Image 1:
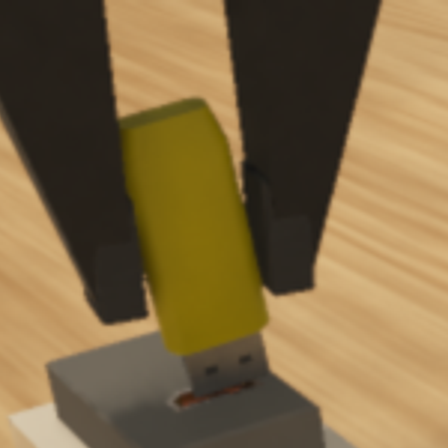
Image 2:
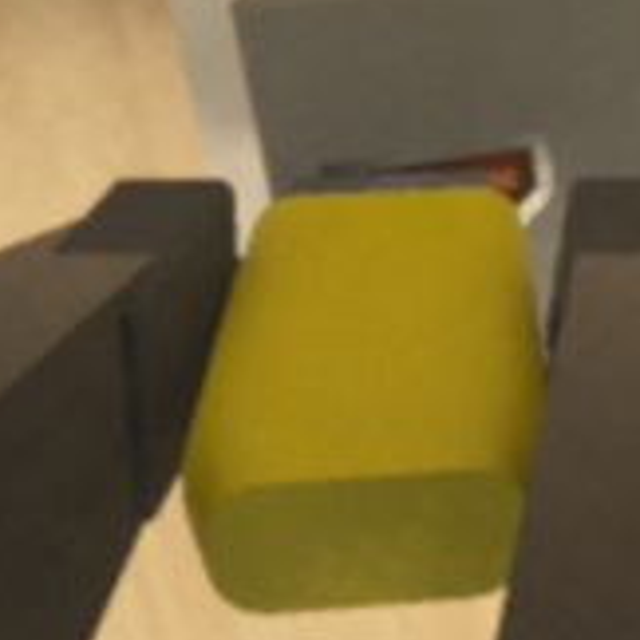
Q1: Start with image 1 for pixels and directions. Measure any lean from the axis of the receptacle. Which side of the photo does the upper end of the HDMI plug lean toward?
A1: The left.

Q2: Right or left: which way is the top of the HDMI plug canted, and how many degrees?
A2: Left, 5.1 degrees

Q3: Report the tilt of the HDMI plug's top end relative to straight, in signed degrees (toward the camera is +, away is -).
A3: +2.3°

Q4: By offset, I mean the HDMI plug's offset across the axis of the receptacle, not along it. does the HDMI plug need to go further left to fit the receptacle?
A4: yes

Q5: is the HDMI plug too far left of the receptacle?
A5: no

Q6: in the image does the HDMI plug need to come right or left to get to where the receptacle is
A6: left

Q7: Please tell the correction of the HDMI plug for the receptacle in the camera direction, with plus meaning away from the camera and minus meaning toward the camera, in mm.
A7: -1 mm

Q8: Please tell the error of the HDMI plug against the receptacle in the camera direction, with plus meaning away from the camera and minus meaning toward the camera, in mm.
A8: +1 mm

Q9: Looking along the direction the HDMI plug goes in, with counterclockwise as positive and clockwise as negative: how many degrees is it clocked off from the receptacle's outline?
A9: -8.1°

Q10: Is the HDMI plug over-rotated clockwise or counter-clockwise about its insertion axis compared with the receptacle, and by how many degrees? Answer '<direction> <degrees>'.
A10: clockwise 8.1
